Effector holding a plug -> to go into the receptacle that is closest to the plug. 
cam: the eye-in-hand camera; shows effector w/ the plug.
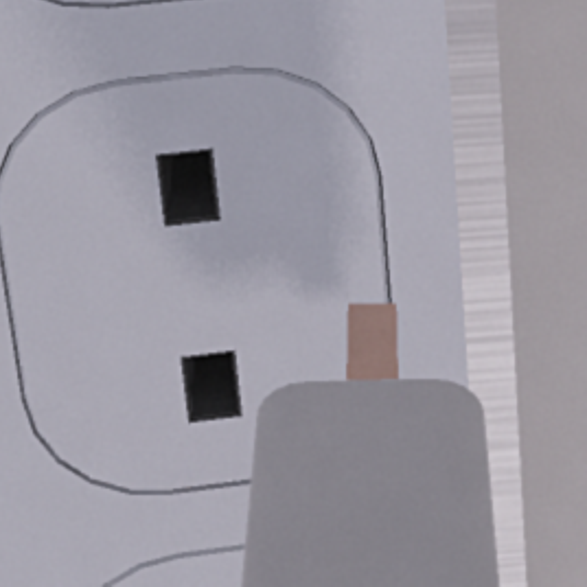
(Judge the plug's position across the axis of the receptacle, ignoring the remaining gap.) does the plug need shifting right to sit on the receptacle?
no

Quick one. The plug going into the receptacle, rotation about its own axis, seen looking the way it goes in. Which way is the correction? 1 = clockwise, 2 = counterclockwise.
2

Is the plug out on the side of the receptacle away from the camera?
Yes

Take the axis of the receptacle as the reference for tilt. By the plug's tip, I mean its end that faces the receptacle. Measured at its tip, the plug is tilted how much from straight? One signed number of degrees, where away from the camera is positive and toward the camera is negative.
-9°

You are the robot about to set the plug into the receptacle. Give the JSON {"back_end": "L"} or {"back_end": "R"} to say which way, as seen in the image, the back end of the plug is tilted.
{"back_end": "L"}
